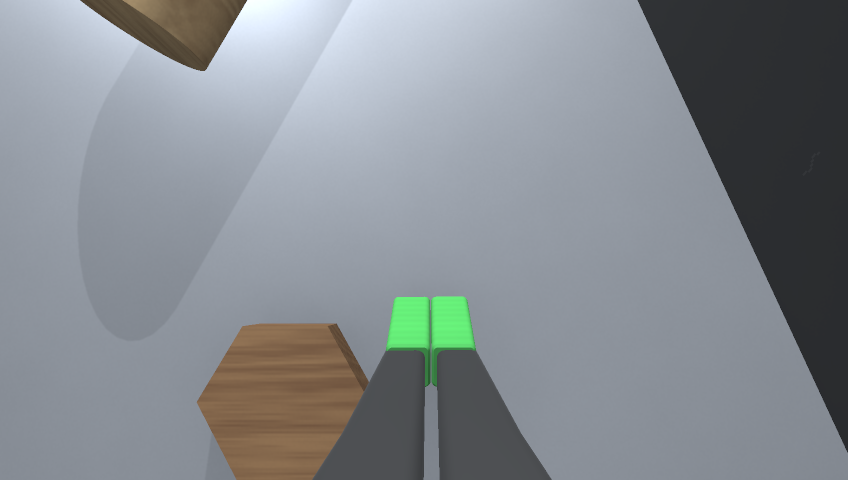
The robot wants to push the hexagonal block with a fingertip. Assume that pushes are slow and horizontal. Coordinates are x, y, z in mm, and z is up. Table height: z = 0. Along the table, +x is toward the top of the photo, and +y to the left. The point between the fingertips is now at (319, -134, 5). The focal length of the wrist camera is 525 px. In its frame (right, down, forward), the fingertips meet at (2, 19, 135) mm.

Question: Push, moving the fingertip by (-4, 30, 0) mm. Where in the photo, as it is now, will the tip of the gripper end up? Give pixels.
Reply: (312, 331)

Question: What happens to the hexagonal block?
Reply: It slides, and turns counterclockwise by about 30° (seen from above).
